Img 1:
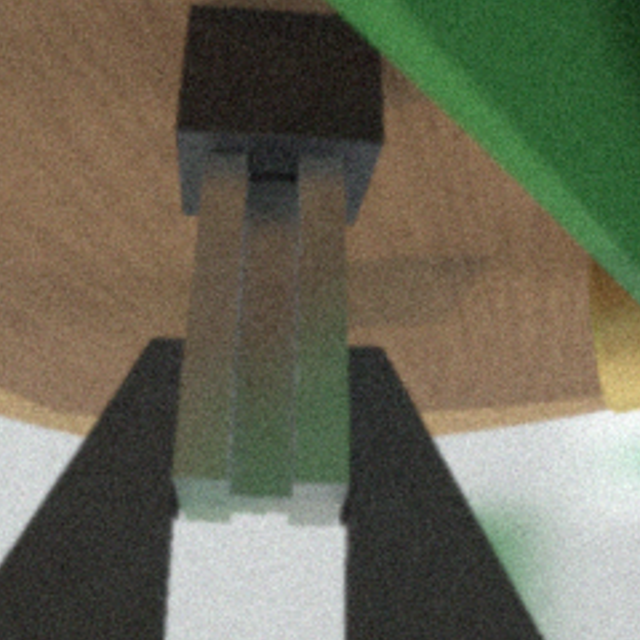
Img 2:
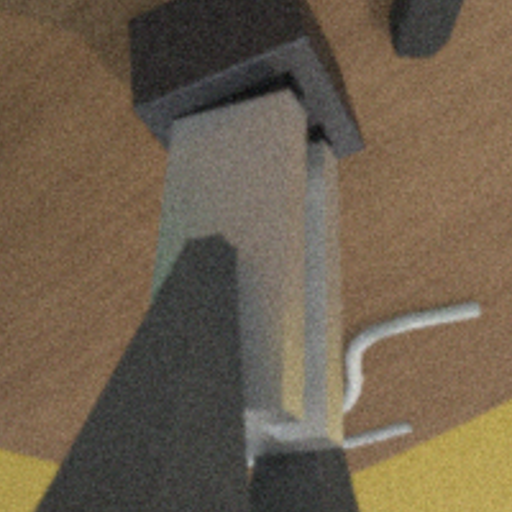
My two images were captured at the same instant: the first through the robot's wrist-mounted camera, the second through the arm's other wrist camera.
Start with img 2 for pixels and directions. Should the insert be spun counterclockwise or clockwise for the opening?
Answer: Clockwise
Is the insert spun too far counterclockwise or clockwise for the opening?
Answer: Counterclockwise
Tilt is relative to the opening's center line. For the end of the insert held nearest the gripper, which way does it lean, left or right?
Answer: left
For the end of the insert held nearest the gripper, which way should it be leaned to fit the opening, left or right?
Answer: right
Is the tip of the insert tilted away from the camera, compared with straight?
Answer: No
